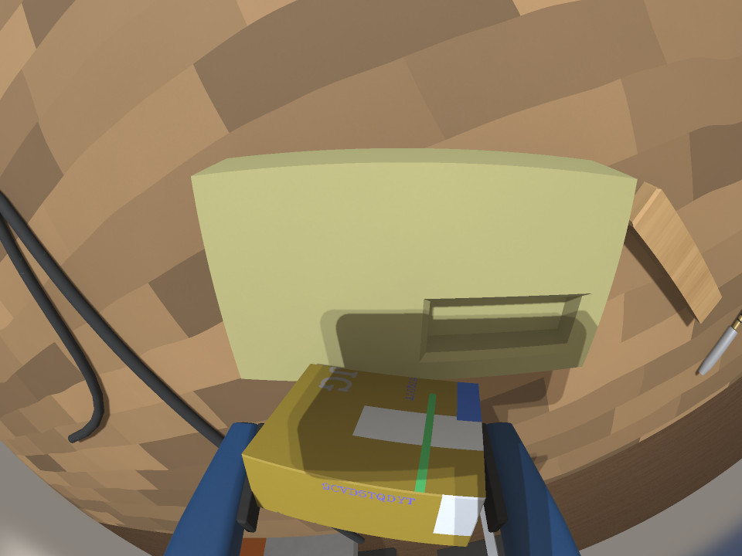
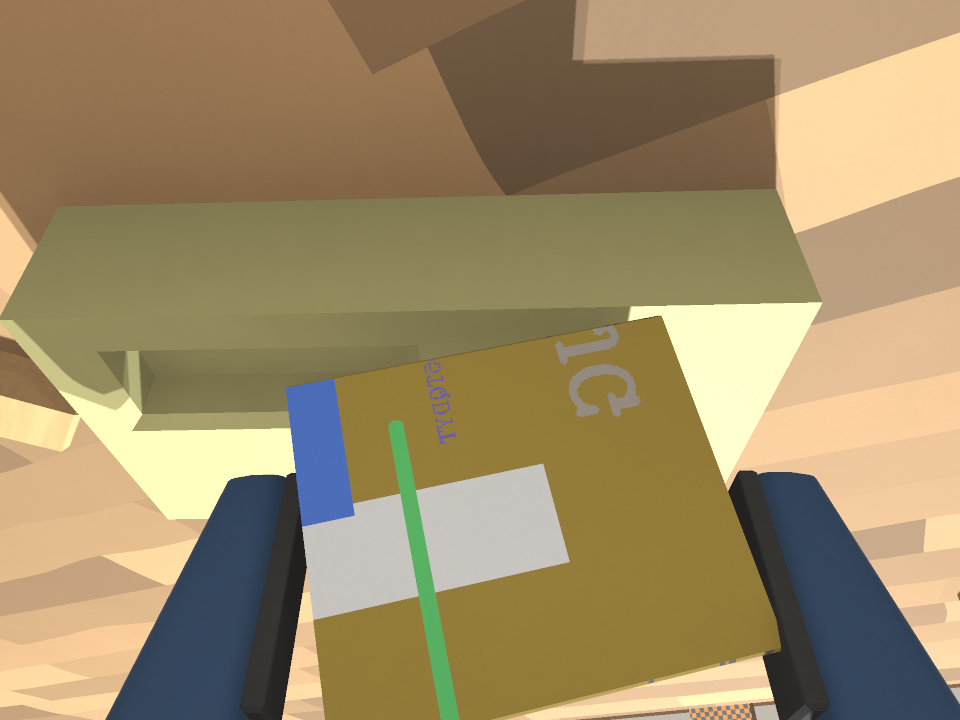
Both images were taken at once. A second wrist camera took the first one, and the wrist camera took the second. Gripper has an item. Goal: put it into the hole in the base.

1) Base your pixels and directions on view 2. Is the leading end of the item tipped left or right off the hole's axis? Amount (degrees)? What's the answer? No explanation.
Left, 14°
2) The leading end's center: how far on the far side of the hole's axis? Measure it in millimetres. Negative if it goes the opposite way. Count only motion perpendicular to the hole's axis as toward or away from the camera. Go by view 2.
-22
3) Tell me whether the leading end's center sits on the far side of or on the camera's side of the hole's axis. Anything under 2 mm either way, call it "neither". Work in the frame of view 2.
Camera's side
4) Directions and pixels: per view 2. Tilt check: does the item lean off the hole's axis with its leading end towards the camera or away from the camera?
Towards
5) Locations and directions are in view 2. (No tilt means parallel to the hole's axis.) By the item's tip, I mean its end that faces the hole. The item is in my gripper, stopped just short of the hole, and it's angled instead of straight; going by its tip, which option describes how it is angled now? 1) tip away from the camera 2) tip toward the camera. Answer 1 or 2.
2
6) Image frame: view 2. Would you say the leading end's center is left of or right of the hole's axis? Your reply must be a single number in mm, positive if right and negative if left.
29
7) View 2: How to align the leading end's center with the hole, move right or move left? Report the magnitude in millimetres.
Left, 29 mm
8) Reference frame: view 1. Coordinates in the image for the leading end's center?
(390, 400)
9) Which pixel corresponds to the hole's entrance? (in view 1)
(509, 329)
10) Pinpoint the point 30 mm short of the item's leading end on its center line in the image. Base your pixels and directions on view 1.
(365, 481)
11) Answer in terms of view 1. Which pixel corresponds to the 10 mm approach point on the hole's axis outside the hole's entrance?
(520, 352)
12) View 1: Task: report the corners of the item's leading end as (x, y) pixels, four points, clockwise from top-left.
(310, 362), (478, 382), (468, 431), (314, 410)
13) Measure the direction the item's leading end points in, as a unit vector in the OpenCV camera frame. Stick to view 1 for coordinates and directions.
[0.21, -0.26, 0.94]
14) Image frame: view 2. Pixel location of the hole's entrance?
(263, 391)
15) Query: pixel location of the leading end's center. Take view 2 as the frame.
(476, 377)
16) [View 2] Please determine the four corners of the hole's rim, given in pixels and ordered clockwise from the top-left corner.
(91, 360), (405, 354), (416, 419), (138, 424)
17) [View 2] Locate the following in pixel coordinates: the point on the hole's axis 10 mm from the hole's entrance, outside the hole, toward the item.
(250, 448)
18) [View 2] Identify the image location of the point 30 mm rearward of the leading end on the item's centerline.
(536, 623)
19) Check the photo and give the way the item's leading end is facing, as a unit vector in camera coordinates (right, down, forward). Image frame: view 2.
[-0.22, -0.89, 0.41]
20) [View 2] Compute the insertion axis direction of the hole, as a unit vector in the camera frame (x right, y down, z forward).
[0.00, -0.79, 0.61]
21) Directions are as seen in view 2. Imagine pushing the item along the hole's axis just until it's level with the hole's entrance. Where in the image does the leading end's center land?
(476, 320)
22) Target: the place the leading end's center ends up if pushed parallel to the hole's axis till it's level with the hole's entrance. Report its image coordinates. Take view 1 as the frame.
(389, 376)
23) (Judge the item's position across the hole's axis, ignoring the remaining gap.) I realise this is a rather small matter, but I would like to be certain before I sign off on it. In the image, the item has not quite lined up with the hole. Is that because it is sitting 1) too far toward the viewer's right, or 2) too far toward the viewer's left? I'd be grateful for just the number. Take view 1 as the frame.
2
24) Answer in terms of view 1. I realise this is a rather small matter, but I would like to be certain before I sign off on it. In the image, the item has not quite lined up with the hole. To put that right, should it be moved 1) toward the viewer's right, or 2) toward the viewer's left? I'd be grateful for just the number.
1
